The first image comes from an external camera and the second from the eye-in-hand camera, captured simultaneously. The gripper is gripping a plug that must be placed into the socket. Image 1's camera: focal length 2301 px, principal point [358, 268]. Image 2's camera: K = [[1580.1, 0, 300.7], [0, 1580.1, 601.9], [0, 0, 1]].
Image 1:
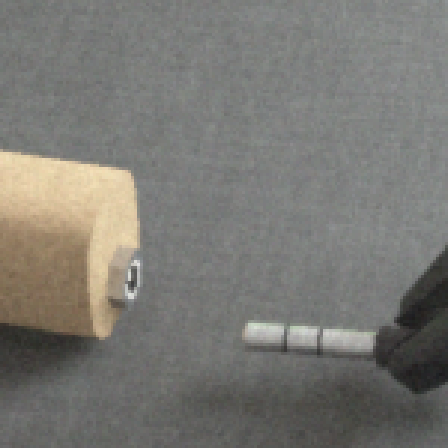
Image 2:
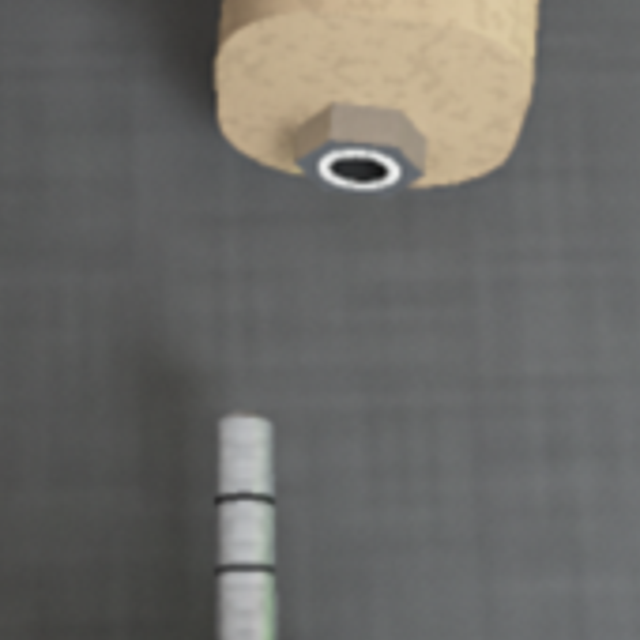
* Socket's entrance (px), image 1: [133, 279]
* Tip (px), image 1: [244, 335]
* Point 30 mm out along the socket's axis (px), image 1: [262, 300]
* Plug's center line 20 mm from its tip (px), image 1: [334, 343]
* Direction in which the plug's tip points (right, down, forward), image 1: [-0.99, -0.08, 0.12]
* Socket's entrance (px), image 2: [359, 169]
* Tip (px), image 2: [243, 418]
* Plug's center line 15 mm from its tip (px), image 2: [245, 554]
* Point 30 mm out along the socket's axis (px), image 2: [335, 433]
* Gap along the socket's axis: 28.7 mm
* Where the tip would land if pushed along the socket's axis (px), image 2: [268, 169]
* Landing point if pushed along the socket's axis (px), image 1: [120, 314]
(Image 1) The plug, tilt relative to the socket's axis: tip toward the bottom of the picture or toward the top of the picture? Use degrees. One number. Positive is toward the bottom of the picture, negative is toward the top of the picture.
+4.6
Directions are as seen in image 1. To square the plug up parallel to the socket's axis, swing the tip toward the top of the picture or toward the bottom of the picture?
Up
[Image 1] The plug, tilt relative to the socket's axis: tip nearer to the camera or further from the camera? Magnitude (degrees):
4.3° nearer
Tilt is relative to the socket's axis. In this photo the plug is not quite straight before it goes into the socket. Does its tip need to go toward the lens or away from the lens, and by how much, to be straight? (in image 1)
Away from the lens, 4.3°
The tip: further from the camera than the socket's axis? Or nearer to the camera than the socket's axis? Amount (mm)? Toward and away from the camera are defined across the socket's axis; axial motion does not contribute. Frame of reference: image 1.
5.8 mm nearer
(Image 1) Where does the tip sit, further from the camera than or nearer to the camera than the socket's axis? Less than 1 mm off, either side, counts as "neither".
Nearer
